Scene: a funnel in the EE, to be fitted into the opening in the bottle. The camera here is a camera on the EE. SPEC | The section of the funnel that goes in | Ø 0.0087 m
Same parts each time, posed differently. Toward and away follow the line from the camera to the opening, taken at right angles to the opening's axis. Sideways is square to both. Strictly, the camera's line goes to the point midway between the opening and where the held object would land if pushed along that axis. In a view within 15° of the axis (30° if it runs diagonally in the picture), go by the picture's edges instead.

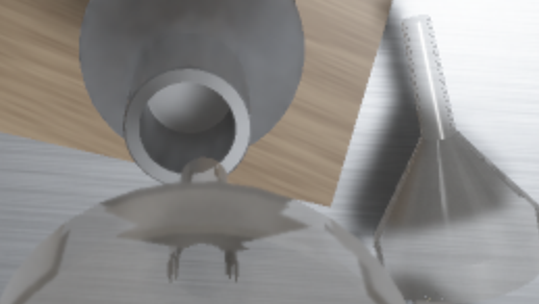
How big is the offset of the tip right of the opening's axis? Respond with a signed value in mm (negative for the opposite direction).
2.8
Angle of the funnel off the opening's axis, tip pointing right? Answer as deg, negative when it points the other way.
0

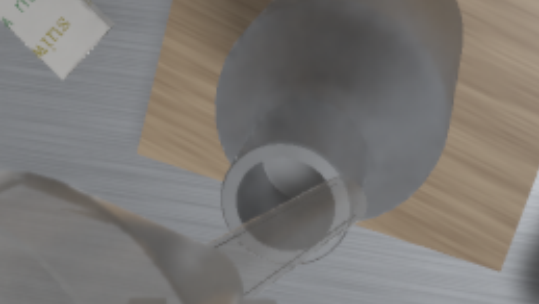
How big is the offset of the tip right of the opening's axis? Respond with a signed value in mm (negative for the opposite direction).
7.7
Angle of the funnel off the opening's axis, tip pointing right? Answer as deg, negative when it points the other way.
21

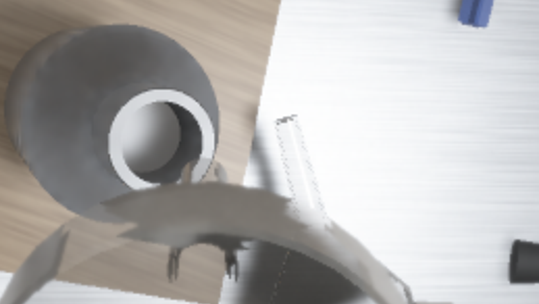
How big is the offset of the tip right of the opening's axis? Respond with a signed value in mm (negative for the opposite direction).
-4.1
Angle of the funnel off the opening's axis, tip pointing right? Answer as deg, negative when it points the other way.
13

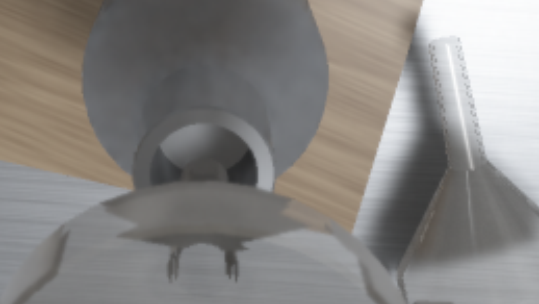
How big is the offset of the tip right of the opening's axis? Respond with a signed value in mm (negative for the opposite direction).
0.0
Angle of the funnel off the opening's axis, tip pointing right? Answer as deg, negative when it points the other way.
0

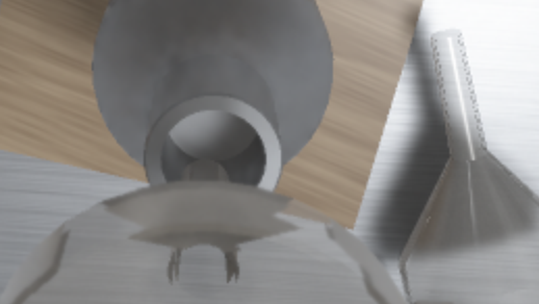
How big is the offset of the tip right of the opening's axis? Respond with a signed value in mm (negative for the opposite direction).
-1.3
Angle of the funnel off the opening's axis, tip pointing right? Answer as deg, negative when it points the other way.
0

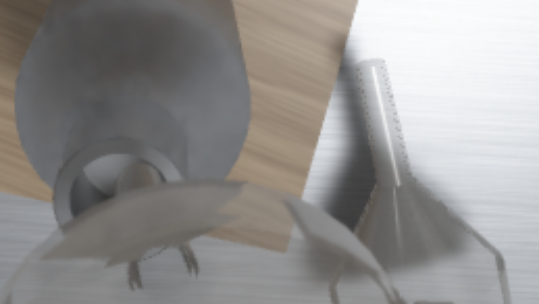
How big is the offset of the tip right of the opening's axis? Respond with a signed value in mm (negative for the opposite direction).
2.3
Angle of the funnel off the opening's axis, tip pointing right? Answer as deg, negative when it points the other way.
-8

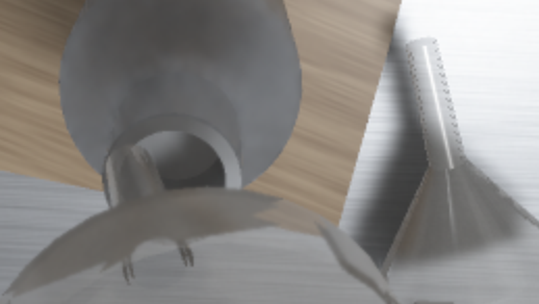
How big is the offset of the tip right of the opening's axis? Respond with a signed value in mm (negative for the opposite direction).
-6.5
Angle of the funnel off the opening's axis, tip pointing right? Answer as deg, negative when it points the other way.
-10

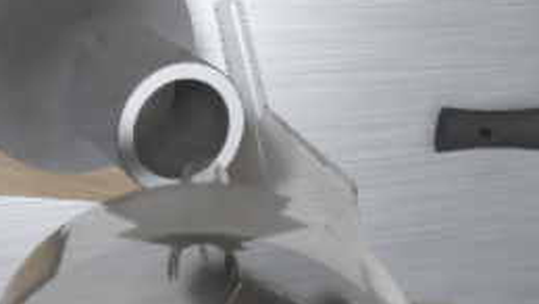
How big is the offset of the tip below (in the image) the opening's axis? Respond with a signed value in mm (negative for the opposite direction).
4.0
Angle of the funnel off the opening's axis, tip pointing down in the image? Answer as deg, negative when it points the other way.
-16
